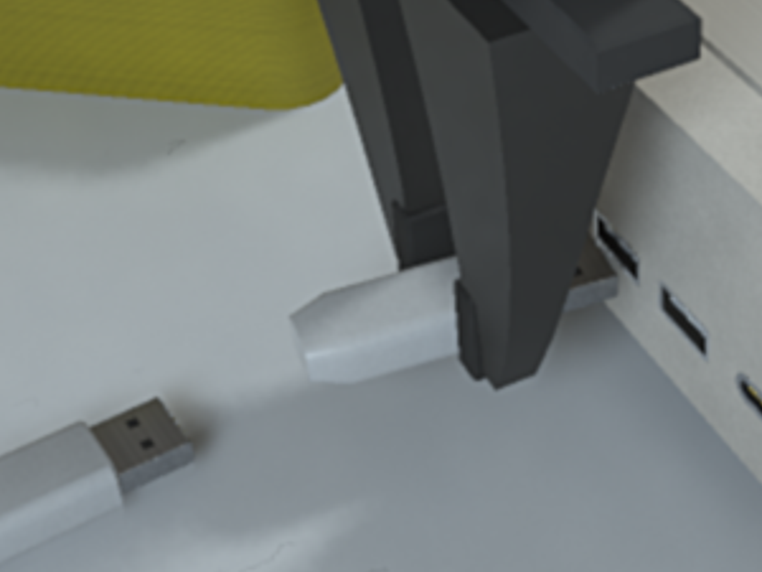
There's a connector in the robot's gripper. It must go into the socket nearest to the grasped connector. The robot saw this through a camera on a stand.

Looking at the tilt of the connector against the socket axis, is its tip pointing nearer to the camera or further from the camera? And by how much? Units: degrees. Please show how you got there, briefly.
Tip at (603, 263)
30 mm back along its center line: (420, 314)
If it were straight, that would be at (429, 328)
The difference has a component of 4.8 px further from the camera
At about 1.86 px/mm, that's 4.8 / 1.86 = 2.6 mm
Its rear end leans asin(2.6 / 30) = 5° that way, so its tip points nearer to the camera
Final answer: Nearer, 5 deg
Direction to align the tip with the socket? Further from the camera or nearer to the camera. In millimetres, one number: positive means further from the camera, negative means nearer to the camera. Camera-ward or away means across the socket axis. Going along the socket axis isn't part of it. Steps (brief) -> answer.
Tip at (603, 263), socket at (617, 247)
Gap along the axis ≈ 2.6 mm
Pushed straight in, it lands at (617, 257)
Its miss has a component of 3.3 px further from the camera
Scale that way ≈ 2.5 px/mm
Offset = 3.3 / 2.5 = 1.3 mm
Final answer: -1.3
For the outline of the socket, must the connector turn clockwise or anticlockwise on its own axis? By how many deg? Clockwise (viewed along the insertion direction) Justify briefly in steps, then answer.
Across its tip, its midline runs from (603, 252) to (603, 273)
Matched to the socket, that would run from (603, 252) to (603, 273)
So it's rolled about 0°
Final answer: 0 deg
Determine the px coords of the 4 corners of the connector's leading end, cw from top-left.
(588, 229), (618, 275), (618, 297), (588, 251)
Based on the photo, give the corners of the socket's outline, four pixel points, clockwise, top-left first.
(597, 214), (637, 258), (637, 281), (597, 237)
